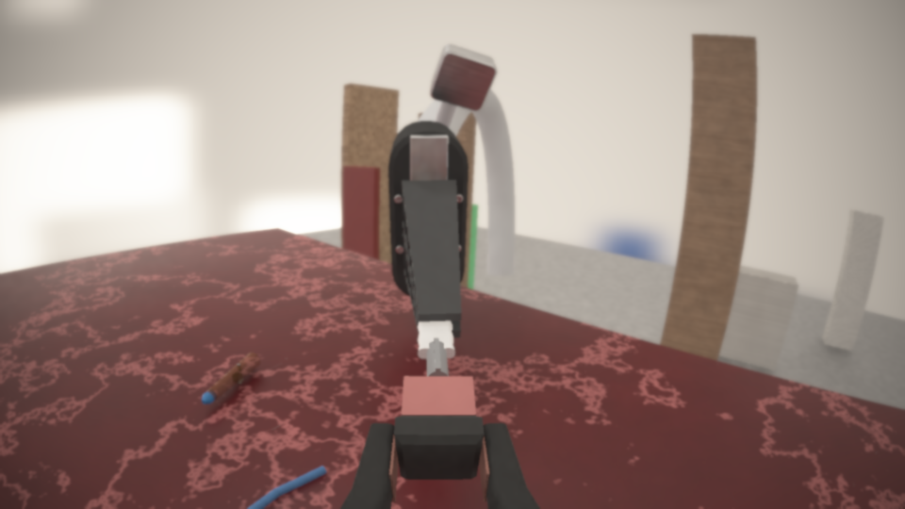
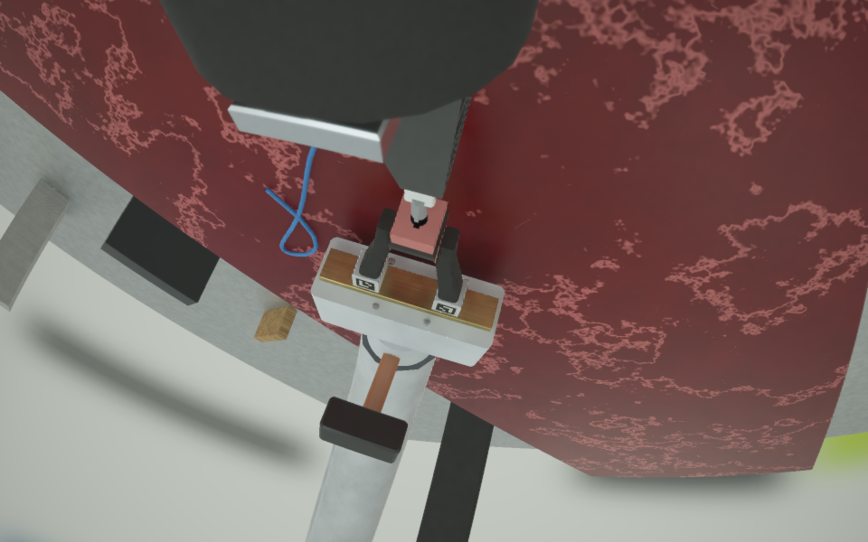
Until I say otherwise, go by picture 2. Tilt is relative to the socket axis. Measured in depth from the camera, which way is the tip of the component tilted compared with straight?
Toward the camera

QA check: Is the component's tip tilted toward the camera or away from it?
The tip is tilted 8° toward the camera.

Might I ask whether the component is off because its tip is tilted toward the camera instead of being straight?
Yes
